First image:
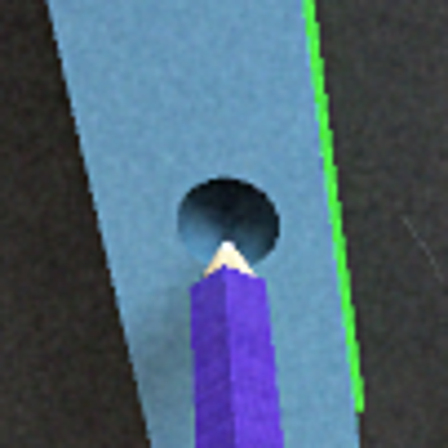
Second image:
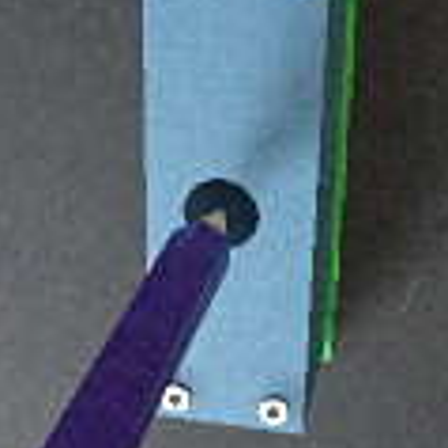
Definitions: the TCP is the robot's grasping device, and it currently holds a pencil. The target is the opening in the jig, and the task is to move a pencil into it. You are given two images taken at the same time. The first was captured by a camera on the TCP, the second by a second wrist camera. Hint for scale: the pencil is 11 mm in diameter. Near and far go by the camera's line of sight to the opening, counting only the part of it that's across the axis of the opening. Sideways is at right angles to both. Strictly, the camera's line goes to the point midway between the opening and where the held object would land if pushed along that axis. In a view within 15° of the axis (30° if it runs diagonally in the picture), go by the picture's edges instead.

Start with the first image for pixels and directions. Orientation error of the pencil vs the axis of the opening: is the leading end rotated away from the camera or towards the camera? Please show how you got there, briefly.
Leading end at [226, 244]
30 mm back along its center line: [235, 371]
If it were straight, that would be at [228, 364]
The difference has a component of 7.7 px away from the camera
At about 7.06 px/mm, that's 7.7 / 7.06 = 1.1 mm
Its back end leans asin(1.1 / 30) = 2° that way, so its leading end points towards the camera
Answer: Towards
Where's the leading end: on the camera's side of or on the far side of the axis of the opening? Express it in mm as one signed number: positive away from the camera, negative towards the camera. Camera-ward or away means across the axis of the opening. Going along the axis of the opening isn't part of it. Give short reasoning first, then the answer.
The first image: leading end at [226, 244], opening at [228, 224]
The second image: leading end at [221, 213], opening at [220, 214]
Let g be the gap along the axis, d the offset away from the first image's camera, and s the offset to the right in the first image
s ≈ -0.3 mm
In the first image it looks 2.6 mm out along the axis: 0.46 g + 0.89 d = 2.6
In the second image it looks -0.2 mm out along the axis: 0.49 g - 0.85 d + 0.19 s = -0.2
Solving: g = 2.5 mm, d = 1.6 mm
Answer: 1.6
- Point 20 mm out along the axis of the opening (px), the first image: [229, 299]
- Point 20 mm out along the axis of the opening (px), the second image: [195, 270]
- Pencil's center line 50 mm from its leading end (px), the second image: [141, 358]
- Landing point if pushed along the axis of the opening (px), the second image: [224, 206]
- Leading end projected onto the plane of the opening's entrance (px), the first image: [226, 235]
